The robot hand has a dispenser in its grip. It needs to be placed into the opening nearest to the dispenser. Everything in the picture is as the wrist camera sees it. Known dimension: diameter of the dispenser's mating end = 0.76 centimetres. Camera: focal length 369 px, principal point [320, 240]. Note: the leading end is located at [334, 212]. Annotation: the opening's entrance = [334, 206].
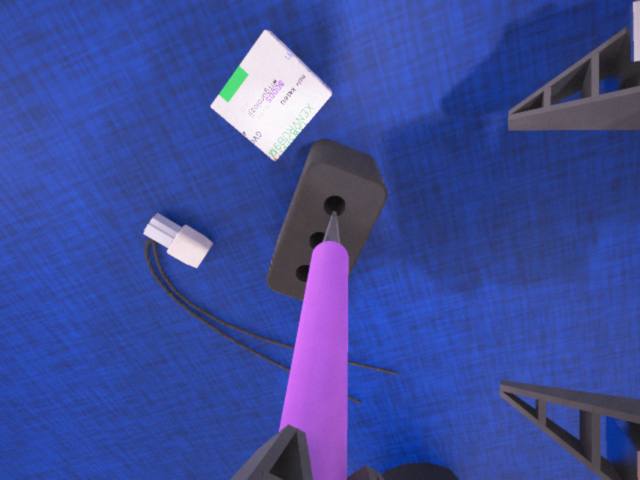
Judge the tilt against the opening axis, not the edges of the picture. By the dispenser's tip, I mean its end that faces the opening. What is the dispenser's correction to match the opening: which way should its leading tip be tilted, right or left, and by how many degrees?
Left, 2.4 degrees
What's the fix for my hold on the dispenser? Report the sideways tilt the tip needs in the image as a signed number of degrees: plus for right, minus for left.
-2.4°
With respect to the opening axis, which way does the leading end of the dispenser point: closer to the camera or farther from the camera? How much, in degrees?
Farther, 0.5°
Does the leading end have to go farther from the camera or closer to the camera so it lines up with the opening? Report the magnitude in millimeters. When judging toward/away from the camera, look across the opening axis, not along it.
Closer, 2.8 mm
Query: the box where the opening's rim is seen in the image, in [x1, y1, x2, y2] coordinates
[323, 195, 346, 216]
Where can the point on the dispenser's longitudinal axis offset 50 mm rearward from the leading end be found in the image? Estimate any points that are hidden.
[328, 277]
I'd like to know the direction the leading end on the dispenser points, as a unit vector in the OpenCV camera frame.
[0.07, -0.45, 0.89]
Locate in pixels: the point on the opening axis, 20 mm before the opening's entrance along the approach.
[335, 226]
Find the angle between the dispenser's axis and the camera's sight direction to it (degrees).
22.4°
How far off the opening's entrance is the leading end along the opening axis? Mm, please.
0.4 mm
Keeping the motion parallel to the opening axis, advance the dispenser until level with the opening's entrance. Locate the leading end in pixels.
[334, 212]
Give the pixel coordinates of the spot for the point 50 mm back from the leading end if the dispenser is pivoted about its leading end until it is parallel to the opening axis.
[335, 278]
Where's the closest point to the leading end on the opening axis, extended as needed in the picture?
[334, 206]
